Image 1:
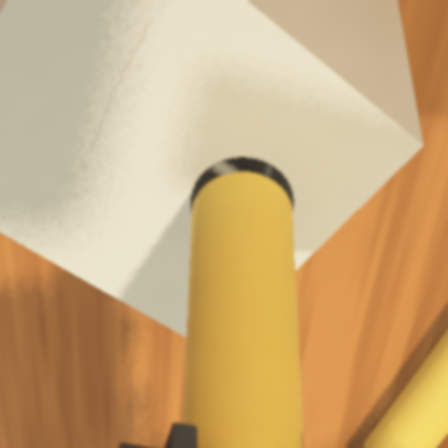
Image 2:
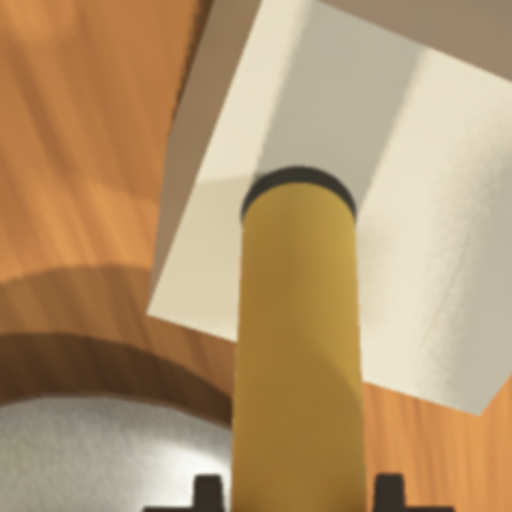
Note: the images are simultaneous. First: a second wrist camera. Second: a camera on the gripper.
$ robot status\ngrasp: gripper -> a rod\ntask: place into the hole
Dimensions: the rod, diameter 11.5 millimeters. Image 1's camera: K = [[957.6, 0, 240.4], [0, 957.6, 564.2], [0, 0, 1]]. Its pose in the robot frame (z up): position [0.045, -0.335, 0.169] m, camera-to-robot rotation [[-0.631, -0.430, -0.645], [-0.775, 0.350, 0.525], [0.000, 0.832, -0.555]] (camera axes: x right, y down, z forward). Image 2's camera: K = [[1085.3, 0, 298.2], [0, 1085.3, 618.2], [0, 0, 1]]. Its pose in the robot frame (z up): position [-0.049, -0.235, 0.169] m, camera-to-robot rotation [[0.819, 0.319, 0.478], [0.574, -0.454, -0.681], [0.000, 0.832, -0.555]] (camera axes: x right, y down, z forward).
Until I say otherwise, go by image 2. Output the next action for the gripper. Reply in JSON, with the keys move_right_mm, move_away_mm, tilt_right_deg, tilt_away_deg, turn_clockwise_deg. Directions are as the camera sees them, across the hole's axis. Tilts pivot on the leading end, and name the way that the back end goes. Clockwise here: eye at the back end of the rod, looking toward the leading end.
{"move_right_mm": 0.0, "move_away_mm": 0.0, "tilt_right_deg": 0, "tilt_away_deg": 0, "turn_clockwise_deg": 0}
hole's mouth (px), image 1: (242, 203)
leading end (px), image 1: (242, 217)
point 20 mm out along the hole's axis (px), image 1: (242, 324)
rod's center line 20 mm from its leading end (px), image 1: (242, 341)
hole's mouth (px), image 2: (298, 218)
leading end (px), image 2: (298, 233)
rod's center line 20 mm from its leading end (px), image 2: (298, 373)
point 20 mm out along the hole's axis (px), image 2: (298, 354)
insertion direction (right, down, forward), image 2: [0.00, -0.83, 0.56]
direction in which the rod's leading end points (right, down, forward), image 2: [0.00, -0.83, 0.56]
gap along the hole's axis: 2.5 mm
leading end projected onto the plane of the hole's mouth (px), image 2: (298, 218)
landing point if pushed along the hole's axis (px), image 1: (242, 203)
